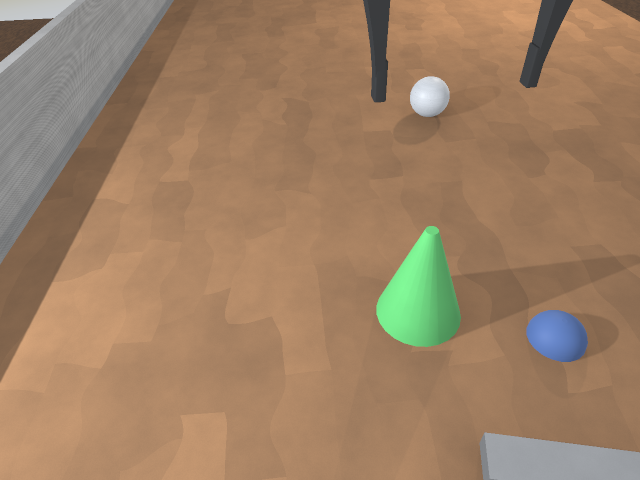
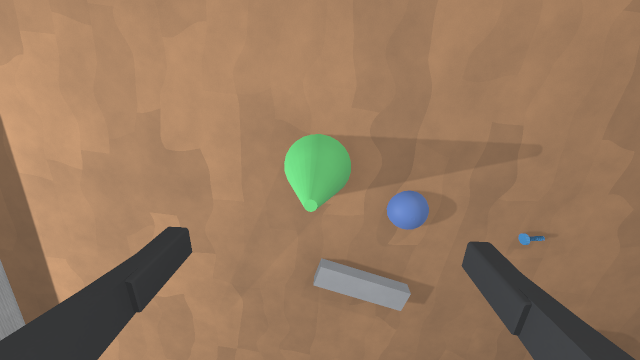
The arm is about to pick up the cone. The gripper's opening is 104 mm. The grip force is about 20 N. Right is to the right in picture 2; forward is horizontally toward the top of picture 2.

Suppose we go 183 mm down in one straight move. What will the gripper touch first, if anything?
Nothing
